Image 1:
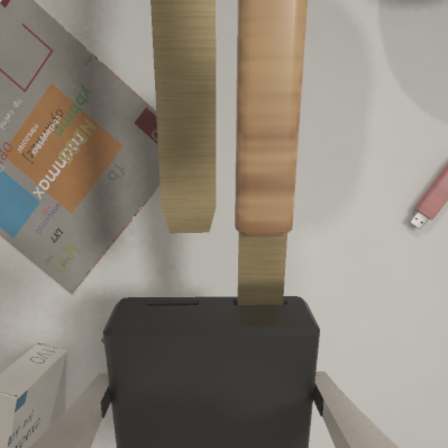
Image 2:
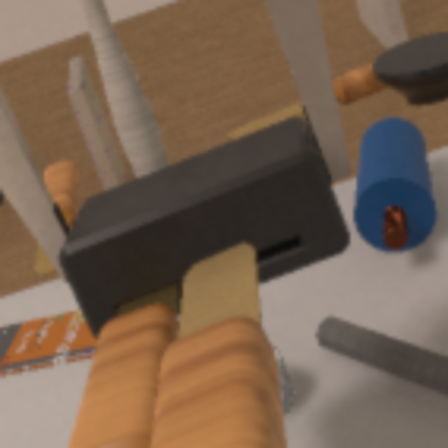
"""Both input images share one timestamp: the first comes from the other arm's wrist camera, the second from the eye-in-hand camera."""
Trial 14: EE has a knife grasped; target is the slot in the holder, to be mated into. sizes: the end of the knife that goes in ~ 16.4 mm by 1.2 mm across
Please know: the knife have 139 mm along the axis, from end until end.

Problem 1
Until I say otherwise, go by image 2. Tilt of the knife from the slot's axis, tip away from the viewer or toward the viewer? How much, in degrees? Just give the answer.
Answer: 0.0°
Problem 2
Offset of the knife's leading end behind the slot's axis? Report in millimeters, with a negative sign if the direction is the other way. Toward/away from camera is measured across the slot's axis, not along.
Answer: -9.3
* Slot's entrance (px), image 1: (171, 302)
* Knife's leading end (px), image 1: (189, 232)
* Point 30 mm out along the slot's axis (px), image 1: (167, 221)
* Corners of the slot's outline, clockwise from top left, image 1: (147, 301), (196, 301), (196, 304), (146, 304)
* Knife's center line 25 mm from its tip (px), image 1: (187, 147)
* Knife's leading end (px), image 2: (219, 254)
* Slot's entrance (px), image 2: (267, 255)
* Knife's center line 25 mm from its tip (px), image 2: (219, 289)
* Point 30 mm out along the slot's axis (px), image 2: (272, 292)
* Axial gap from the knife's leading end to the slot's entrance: 29.4 mm
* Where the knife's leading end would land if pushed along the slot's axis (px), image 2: (219, 221)
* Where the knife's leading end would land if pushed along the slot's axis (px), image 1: (192, 318)
